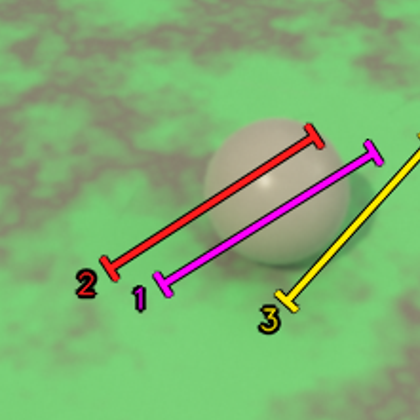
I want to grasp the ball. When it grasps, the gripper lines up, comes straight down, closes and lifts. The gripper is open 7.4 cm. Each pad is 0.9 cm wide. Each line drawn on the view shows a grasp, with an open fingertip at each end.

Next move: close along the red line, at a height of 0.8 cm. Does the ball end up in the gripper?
No
